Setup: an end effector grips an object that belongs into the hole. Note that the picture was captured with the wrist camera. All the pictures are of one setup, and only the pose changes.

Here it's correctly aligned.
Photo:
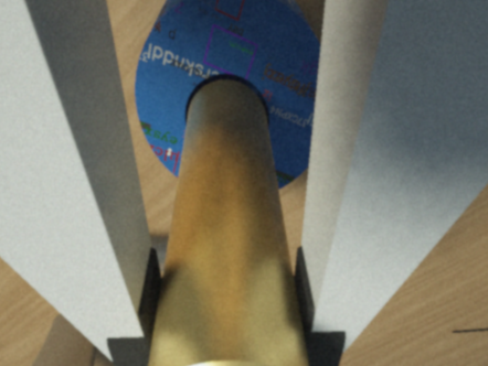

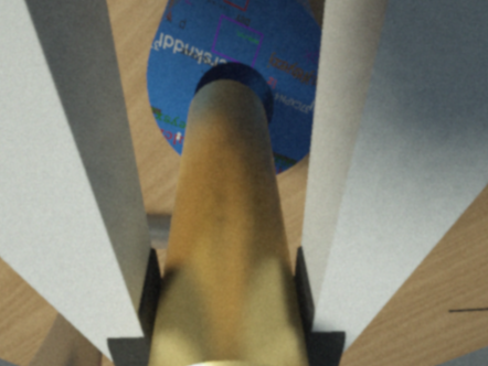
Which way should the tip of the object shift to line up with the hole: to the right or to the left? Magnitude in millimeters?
2 mm right
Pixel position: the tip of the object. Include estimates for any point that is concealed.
(227, 120)
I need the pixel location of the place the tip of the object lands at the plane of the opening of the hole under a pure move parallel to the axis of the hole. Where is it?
(227, 106)

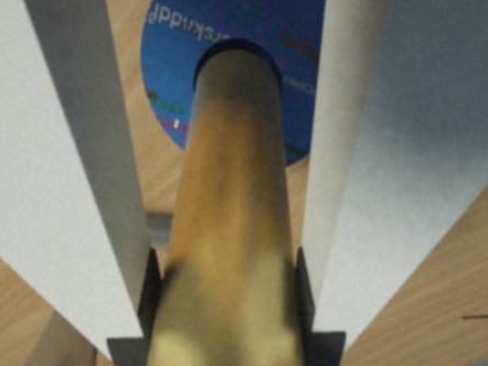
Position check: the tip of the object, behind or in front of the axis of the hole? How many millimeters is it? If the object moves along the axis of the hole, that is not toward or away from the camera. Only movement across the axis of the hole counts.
1 mm behind
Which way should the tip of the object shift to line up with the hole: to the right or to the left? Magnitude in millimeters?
0 mm
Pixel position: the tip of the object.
(237, 93)
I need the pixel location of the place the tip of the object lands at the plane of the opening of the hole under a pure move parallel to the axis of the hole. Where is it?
(237, 92)

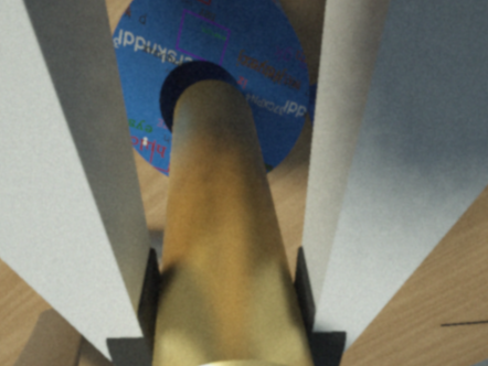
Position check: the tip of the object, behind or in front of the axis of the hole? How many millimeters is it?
3 mm behind
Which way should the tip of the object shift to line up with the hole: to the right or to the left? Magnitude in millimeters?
4 mm left
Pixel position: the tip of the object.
(213, 121)
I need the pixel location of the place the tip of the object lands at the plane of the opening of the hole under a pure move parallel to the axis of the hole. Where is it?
(214, 118)

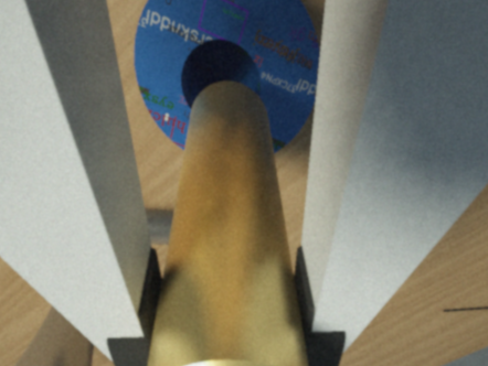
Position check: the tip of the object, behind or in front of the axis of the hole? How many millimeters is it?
6 mm behind
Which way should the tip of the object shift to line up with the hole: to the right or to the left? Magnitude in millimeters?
3 mm left
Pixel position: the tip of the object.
(229, 122)
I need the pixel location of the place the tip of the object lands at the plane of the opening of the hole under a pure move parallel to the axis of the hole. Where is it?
(229, 101)

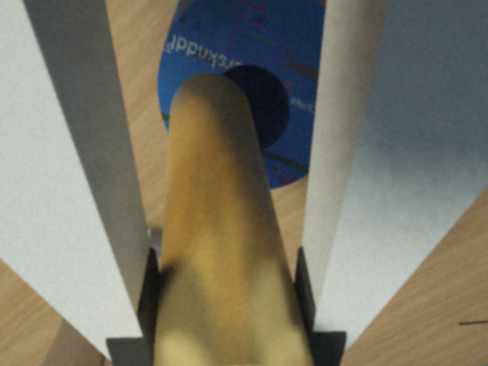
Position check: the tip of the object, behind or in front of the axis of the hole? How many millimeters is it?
0 mm
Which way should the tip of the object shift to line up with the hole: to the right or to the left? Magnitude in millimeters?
14 mm right
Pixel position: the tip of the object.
(211, 114)
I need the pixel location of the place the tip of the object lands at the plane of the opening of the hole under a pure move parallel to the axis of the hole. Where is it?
(211, 111)

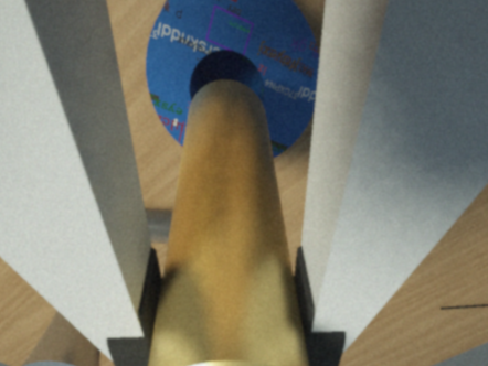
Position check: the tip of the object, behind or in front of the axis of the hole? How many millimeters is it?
0 mm
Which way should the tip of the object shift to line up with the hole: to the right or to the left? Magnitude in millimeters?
0 mm
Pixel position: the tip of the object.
(227, 120)
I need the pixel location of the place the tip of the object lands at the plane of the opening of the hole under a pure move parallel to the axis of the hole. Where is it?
(227, 93)

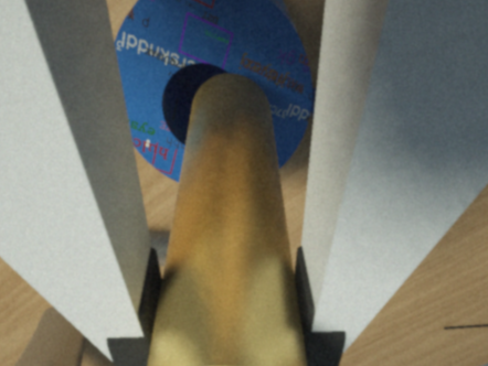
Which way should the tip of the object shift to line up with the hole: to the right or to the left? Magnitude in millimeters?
10 mm left
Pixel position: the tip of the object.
(231, 114)
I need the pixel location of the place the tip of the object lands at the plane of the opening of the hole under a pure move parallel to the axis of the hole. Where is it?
(231, 112)
